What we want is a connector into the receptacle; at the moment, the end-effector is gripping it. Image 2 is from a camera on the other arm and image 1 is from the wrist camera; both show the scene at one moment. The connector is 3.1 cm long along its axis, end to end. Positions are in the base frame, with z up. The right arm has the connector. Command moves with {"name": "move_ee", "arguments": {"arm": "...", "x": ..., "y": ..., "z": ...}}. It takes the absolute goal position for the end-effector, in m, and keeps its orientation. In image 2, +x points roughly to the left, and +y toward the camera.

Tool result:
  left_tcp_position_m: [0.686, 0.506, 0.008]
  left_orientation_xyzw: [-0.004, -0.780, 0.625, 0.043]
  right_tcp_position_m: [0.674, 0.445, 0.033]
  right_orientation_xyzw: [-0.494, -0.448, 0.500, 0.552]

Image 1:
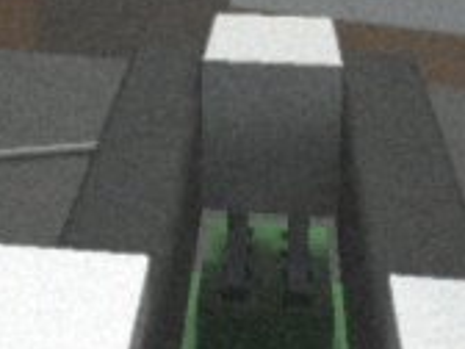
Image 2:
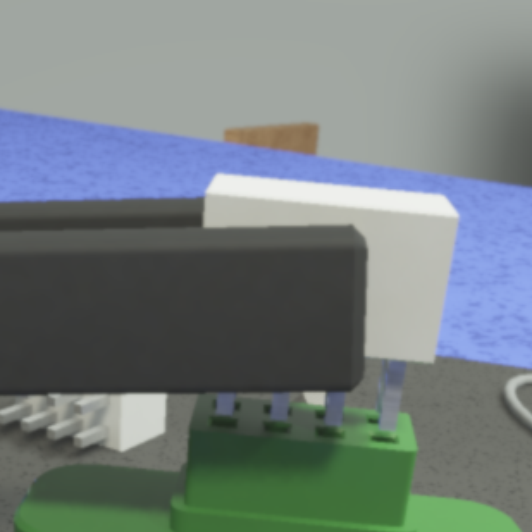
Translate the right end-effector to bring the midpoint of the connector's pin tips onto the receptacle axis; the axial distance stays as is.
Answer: {"name": "move_ee", "arguments": {"arm": "right", "x": 0.674, "y": 0.445, "z": 0.033}}
